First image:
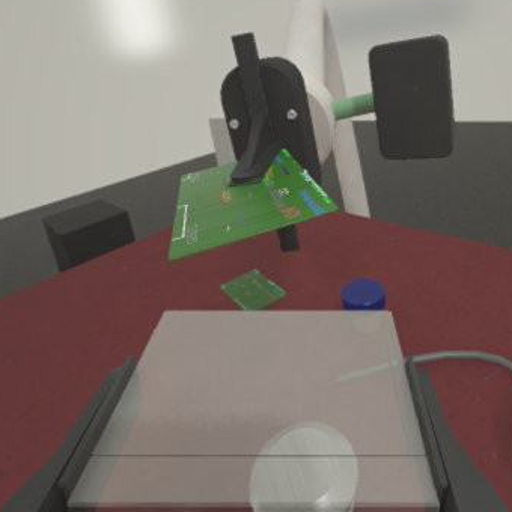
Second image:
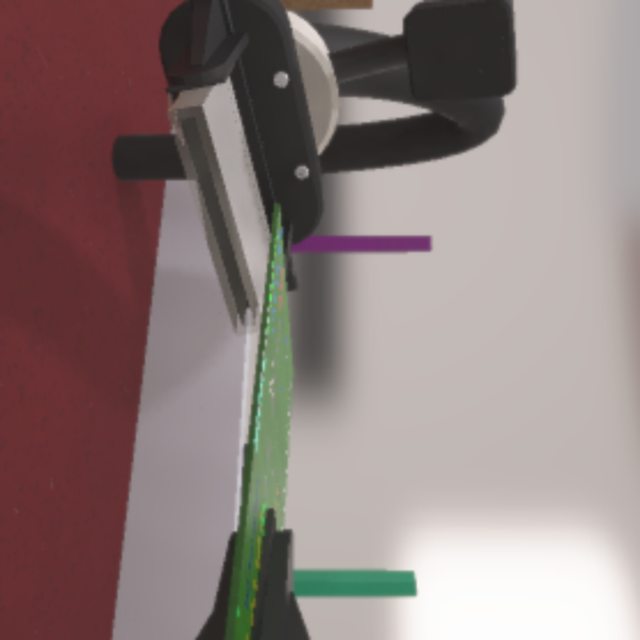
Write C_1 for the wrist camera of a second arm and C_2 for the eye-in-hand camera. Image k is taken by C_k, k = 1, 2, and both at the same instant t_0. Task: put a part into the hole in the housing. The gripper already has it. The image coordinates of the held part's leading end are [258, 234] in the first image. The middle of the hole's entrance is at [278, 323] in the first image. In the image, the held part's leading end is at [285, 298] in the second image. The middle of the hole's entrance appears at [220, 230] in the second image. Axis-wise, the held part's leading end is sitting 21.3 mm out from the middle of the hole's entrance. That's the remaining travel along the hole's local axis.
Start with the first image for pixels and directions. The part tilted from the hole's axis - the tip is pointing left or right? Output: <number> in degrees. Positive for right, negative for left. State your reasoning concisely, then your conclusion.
Tip at [258, 234]
50 mm back along its center line: [242, 184]
If it were straight, that would be at [274, 171]
The difference has a component of 29.7 px left
At about 2.32 px/mm, that's 29.7 / 2.32 = 12.8 mm
Its tail end leans asin(12.8 / 50) = 15° that way, so its tip points right
So: 15
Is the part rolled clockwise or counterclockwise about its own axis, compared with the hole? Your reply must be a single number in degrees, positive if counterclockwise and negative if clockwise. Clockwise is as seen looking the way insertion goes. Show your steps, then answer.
Across its tip, its midline runs from [173, 259] to [334, 210]
Matched to the hole, that would run from [170, 246] to [335, 223]
So it's rolled about 10° clockwise
So: -10
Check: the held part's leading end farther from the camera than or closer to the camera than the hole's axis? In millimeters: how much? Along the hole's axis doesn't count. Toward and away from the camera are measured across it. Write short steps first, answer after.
The first image: tip at [258, 234], hole at [278, 323]
The second image: tip at [285, 298], hole at [220, 230]
Let g be the gap along the axis, d the offset away from the first image's camera, and s the offset to the right in the first image
s ≈ -10.5 mm
In the first image it looks 24.5 mm out along the axis: 0.7 g - 0.72 d - 0.05 s = 24.5
In the second image it looks 10.4 mm out along the axis: 0.48 g + 0.55 d - 0.68 s = 10.4
Solving: g = 21.3 mm, d = -12.6 mm
So: closer, 12.6 mm
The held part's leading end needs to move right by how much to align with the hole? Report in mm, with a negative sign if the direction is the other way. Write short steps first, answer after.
Tip at [258, 234], hole at [278, 323]
Gap along the axis ≈ 21.3 mm
Pushed straight in, it lands at [246, 278]
Its miss has a component of 39.6 px left
Scale that way ≈ 3.78 px/mm
Offset = 39.6 / 3.78 = 10.5 mm
So: 10.5
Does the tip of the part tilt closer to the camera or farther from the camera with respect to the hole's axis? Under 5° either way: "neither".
closer
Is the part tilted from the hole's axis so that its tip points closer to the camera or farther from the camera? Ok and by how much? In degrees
closer, 9°
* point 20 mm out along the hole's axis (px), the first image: [284, 275]
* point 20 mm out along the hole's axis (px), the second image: [207, 276]
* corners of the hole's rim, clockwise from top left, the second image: [179, 119], [194, 116], [255, 324], [242, 327]
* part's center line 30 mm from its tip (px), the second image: [274, 439]
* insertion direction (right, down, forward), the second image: [-0.09, -0.39, 0.92]
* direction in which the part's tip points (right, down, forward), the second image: [-0.03, -0.64, 0.77]
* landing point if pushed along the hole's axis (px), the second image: [287, 247]
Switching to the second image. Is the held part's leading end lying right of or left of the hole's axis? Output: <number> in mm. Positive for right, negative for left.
16.4
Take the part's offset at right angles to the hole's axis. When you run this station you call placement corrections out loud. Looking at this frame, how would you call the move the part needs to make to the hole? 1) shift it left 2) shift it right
1
